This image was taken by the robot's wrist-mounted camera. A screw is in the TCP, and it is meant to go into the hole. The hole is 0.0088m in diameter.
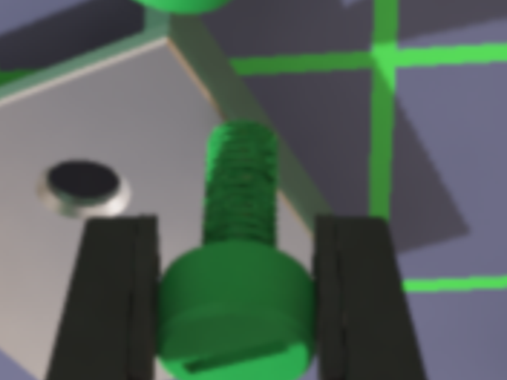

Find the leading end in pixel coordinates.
[242, 143]

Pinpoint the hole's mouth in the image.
[83, 190]

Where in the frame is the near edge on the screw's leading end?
[246, 118]

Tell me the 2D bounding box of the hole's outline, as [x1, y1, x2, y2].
[45, 166, 120, 214]

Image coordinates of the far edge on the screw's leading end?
[239, 168]

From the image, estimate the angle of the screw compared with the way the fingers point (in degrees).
2 degrees

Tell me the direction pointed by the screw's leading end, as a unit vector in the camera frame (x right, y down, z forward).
[0.03, -0.76, 0.65]

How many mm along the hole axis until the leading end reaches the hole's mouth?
1 mm

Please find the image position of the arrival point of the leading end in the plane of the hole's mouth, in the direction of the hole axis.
[242, 135]

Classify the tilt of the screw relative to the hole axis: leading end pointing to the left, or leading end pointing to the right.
Right

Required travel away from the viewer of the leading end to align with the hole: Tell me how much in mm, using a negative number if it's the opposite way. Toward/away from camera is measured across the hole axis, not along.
+11

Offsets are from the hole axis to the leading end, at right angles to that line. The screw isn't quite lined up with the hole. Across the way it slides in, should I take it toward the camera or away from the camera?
away
